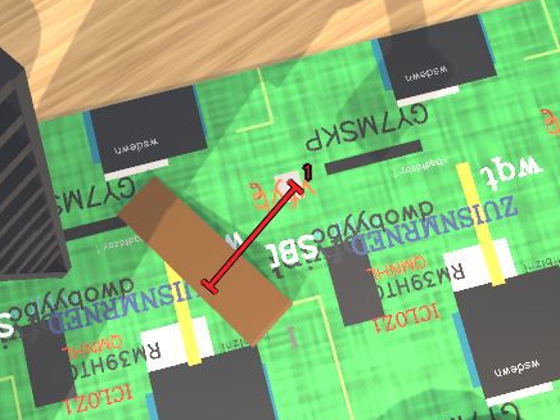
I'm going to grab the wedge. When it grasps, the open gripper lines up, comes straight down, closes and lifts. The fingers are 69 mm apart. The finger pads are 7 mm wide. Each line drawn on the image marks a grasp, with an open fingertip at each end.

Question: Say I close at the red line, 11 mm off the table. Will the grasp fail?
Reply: Yes
